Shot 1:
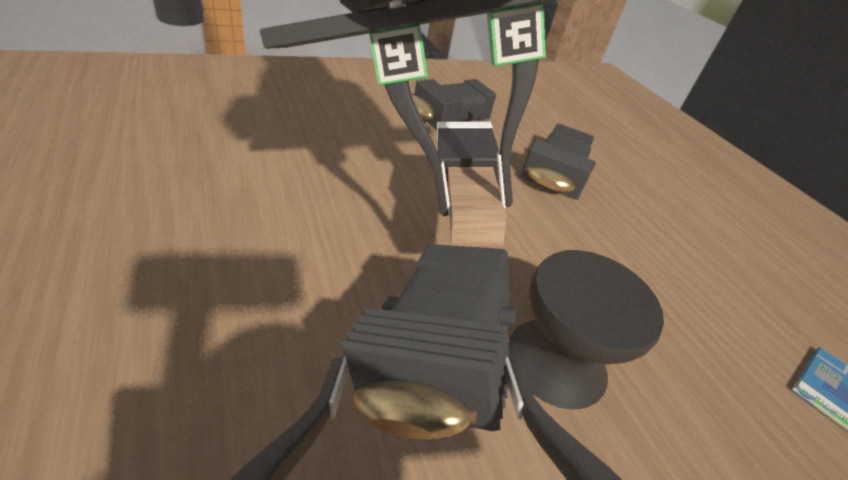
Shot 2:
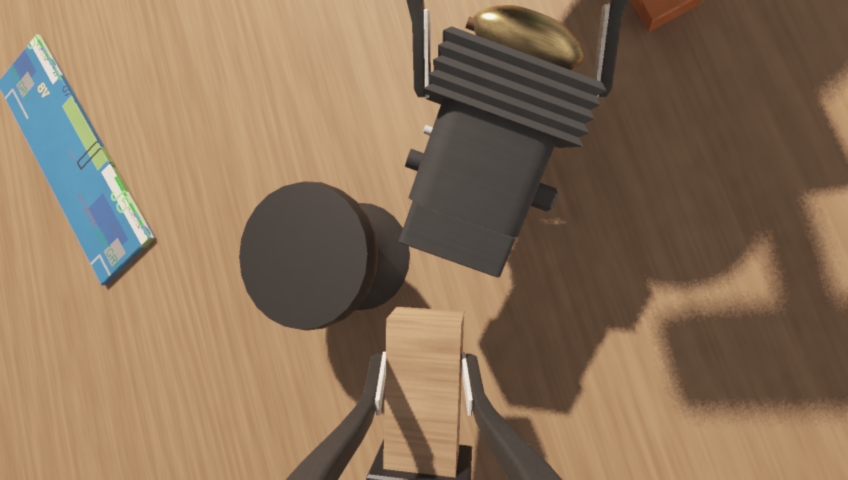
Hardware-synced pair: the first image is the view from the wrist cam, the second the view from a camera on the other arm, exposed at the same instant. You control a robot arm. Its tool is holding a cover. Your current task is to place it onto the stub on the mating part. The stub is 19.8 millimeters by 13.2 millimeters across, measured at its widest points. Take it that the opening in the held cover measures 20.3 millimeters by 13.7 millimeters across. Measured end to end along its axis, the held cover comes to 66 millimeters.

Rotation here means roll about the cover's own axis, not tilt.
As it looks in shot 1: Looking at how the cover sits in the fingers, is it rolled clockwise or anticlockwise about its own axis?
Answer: anticlockwise
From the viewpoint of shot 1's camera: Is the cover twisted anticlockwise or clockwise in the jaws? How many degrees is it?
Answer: anticlockwise, 7 degrees
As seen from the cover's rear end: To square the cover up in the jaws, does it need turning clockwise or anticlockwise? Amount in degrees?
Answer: clockwise, 7 degrees
